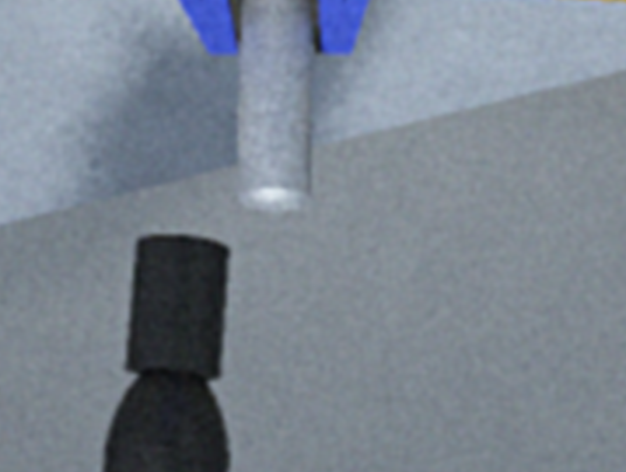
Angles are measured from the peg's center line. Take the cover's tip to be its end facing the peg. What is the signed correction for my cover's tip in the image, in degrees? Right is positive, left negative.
-3°

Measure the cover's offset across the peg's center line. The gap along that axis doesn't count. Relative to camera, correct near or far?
Near

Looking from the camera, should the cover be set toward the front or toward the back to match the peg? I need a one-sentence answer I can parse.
It should be set toward the front.

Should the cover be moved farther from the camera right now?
No

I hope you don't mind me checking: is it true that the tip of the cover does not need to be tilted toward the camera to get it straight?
No

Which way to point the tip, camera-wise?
Toward the camera.

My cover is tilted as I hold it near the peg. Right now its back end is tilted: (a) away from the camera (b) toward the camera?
b

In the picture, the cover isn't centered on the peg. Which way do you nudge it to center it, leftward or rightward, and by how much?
Rightward, 12.4 mm

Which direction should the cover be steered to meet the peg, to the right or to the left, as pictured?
It should be steered to the right.
